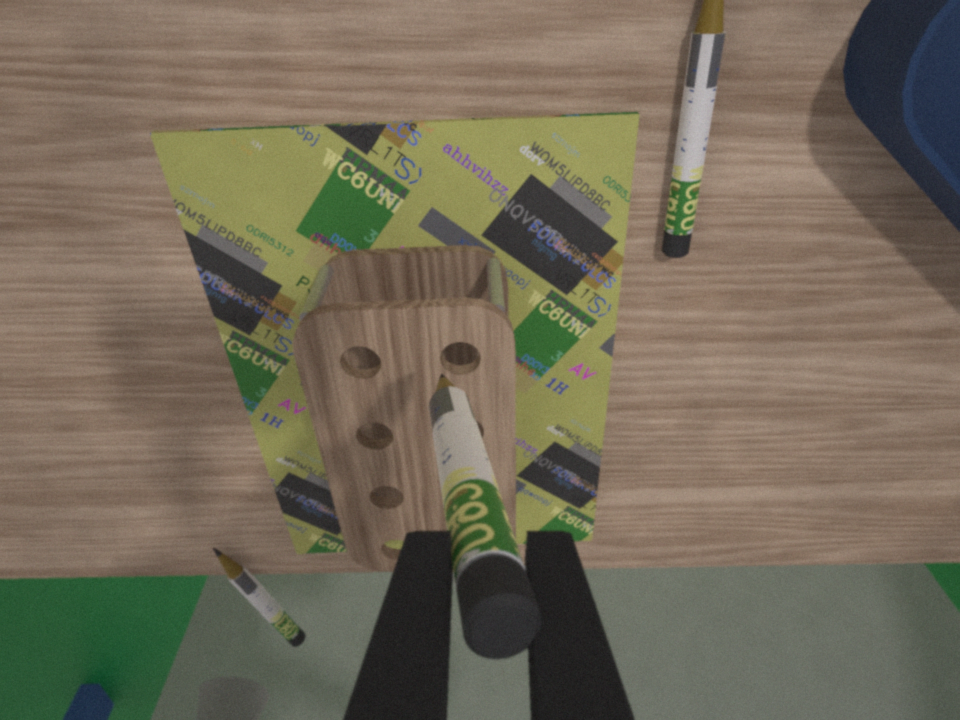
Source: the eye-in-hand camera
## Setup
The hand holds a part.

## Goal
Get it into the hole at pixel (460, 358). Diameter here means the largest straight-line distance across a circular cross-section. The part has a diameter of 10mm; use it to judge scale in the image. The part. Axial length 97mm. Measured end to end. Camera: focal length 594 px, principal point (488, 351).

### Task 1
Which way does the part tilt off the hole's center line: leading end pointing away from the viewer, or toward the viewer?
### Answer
Away

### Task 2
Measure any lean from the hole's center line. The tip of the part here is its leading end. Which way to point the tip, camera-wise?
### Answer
Toward the camera.

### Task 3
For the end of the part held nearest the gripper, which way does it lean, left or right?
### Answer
right

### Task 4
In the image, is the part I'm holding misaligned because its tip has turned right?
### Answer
No

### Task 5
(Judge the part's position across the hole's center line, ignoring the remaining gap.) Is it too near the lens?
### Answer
Yes

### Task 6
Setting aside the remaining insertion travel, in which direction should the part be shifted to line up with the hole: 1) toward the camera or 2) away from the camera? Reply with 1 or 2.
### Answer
2

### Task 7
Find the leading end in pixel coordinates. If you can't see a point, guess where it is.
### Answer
(442, 375)

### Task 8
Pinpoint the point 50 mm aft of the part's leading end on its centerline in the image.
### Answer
(461, 457)

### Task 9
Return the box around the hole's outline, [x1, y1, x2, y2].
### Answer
[440, 342, 480, 374]

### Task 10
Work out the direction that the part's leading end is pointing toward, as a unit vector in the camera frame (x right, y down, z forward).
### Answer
[-0.15, -0.29, 0.95]

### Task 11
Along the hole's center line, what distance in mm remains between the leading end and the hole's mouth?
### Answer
29 mm

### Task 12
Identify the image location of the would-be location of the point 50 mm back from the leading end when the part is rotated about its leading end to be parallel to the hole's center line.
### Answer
(434, 520)

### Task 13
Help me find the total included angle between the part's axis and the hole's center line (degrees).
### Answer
19 deg
